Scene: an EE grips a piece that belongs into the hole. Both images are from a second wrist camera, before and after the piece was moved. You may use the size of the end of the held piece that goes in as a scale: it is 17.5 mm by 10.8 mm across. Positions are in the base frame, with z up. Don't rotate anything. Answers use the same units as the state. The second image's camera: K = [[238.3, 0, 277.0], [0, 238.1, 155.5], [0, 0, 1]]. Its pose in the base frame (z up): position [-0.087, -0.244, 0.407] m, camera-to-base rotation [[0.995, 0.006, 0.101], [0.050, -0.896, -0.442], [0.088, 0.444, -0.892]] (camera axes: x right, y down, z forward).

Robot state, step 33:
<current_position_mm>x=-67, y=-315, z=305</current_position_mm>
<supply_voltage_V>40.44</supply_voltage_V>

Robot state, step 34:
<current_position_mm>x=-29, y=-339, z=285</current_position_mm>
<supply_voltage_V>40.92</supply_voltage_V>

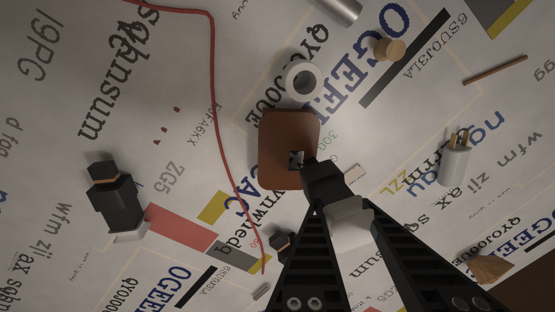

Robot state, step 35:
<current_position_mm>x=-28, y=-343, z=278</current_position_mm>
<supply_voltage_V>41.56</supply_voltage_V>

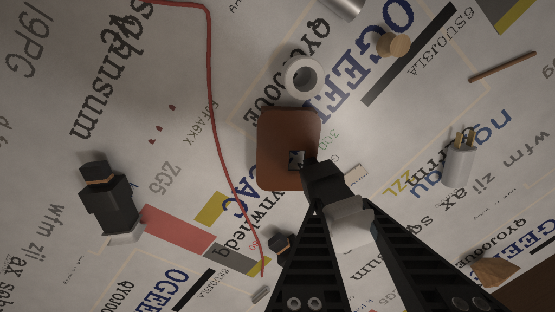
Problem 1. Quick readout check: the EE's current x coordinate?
-28
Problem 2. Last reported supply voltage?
41.56 V
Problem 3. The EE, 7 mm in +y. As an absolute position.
x=-28, y=-336, z=278
